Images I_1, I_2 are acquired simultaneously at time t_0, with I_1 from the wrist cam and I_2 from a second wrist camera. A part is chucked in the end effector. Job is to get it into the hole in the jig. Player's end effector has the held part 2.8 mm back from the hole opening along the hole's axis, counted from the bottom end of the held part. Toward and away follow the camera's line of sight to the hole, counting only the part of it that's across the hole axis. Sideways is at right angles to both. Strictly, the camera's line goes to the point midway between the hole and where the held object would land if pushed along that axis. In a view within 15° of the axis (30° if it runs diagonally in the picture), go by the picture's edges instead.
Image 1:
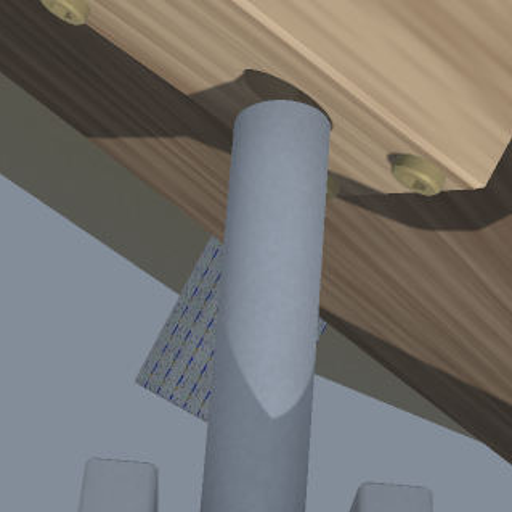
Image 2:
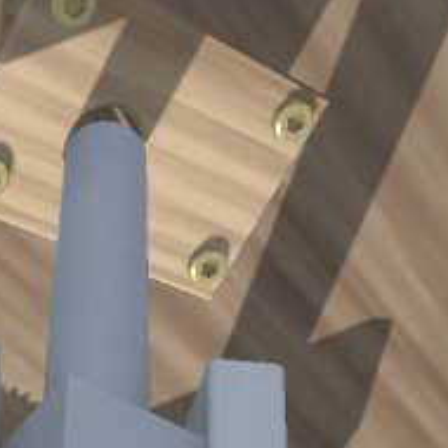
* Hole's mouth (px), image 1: (283, 102)
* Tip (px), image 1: (282, 128)
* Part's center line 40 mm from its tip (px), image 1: (257, 449)
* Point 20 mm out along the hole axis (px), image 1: (204, 250)
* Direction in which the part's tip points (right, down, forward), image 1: [0.09, -0.97, 0.21]
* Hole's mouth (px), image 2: (106, 149)
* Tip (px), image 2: (105, 157)
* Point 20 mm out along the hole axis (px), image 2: (168, 200)
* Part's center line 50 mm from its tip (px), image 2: (95, 416)
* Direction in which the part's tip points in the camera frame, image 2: [0.08, -0.69, 0.72]
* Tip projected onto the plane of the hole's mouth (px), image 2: (97, 150)
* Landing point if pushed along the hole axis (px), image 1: (293, 107)
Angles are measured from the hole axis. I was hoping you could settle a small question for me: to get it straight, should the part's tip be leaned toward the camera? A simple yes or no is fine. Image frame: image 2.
Yes
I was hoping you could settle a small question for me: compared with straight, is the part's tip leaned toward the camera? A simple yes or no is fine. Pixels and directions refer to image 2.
No
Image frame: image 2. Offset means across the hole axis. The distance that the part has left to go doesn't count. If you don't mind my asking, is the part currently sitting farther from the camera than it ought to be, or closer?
closer
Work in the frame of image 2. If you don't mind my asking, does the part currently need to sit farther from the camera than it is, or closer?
farther
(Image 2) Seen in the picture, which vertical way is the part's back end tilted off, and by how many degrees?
Down, 25.5°
